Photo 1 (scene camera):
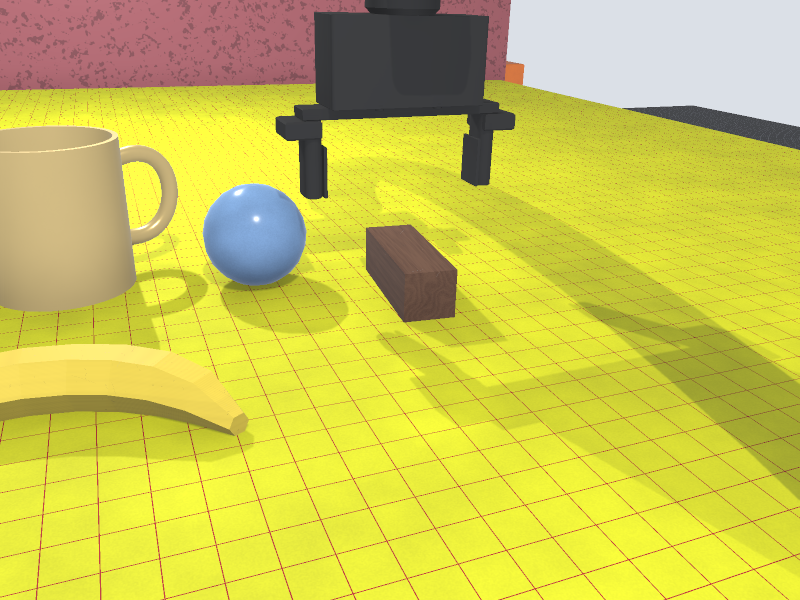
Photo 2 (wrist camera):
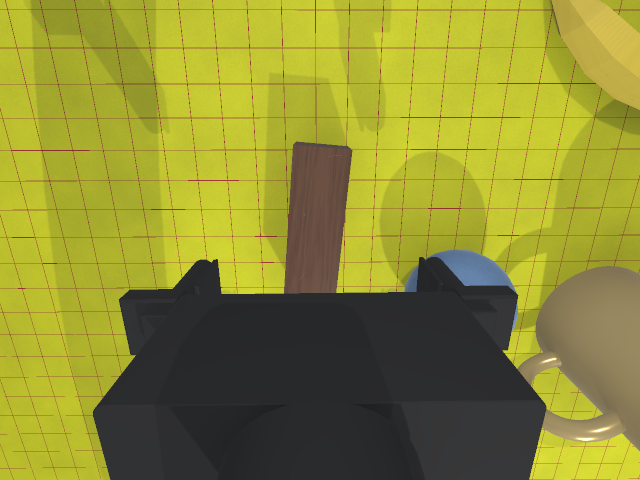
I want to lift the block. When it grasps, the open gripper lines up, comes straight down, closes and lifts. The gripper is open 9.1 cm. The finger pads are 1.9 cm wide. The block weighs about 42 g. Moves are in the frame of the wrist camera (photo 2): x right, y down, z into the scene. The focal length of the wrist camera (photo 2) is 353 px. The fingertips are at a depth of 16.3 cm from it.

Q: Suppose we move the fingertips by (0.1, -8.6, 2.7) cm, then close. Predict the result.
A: The fingers miss it, and close on air.

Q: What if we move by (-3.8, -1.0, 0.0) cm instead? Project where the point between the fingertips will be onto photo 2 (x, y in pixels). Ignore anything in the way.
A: (237, 254)

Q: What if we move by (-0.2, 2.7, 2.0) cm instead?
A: (315, 325)
